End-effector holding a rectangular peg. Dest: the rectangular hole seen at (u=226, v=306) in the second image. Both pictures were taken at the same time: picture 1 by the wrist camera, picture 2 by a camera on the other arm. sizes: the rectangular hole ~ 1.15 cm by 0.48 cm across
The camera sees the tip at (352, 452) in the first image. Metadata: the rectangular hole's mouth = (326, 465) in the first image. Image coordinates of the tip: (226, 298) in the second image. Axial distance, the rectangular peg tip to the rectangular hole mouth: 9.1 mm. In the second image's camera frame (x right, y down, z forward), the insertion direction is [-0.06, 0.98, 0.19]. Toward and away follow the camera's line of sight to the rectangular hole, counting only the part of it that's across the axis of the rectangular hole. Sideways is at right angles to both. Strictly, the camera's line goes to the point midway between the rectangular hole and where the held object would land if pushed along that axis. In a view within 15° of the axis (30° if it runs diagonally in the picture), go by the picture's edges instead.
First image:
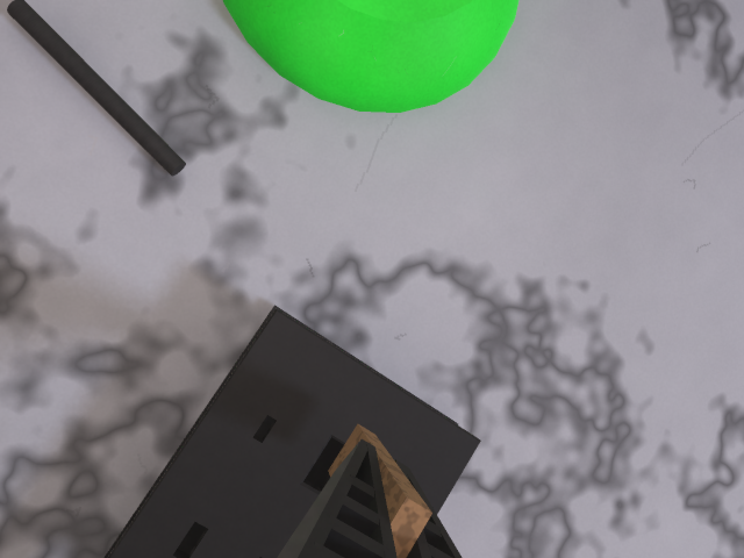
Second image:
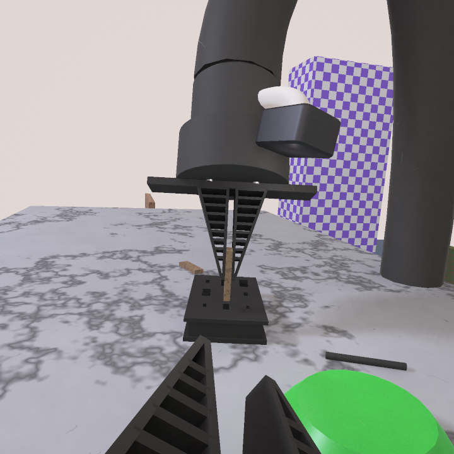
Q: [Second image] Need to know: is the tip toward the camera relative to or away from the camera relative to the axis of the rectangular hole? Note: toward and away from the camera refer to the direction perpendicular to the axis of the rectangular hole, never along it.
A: Toward
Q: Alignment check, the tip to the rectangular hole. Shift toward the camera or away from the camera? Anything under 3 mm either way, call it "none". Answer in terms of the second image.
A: Away
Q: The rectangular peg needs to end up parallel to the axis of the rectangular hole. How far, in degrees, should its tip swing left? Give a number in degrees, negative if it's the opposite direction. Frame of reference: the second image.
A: 0
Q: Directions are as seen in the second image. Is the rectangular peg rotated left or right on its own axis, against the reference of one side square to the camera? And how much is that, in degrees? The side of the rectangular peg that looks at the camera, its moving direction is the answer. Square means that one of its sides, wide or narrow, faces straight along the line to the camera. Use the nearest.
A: Hard to tell from this view: somewhere between 5° left and 26° right. I'd look again from closer, or from another side.
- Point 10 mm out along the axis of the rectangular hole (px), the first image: (332, 483)
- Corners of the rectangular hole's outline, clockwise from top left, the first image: (331, 438), (349, 448), (321, 493), (303, 482)
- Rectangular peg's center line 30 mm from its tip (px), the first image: (386, 518)
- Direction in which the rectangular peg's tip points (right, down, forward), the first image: [-0.21, 0.01, 0.98]
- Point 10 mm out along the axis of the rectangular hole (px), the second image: (227, 293)
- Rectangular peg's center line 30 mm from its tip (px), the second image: (228, 258)
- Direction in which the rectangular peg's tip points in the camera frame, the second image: [-0.06, 0.98, 0.19]
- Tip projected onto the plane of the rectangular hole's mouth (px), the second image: (225, 309)
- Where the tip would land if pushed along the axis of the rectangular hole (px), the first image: (345, 438)
